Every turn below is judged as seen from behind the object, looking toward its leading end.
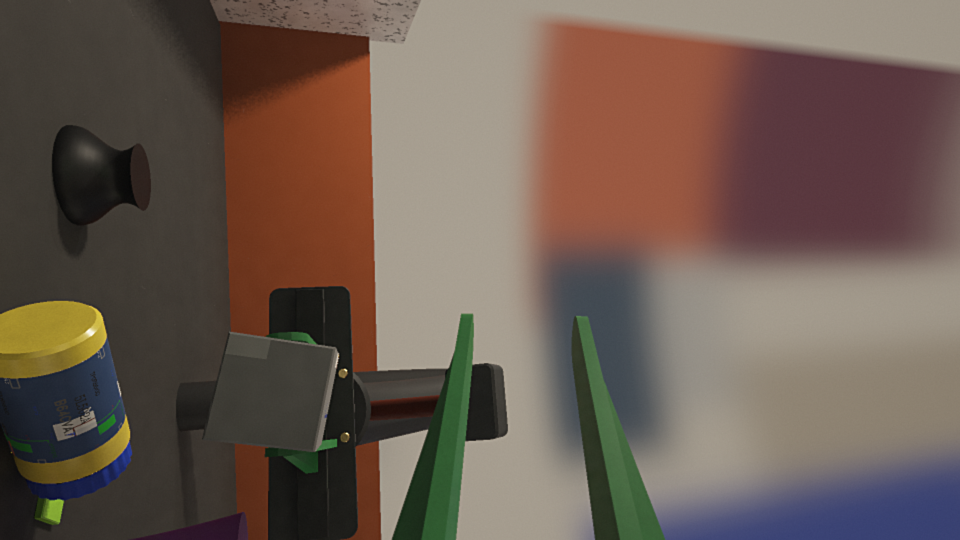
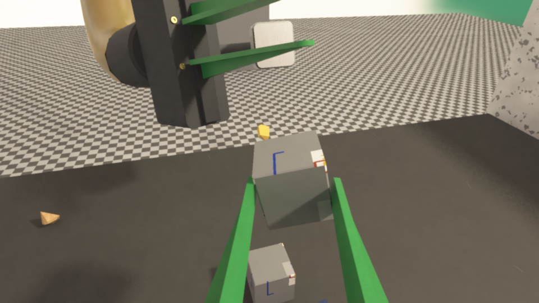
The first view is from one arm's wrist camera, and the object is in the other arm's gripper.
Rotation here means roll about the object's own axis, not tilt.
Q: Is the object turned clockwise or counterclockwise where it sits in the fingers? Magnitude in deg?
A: Counterclockwise, 13°

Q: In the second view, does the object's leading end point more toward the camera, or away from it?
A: Away

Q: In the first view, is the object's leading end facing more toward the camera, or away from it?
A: Toward
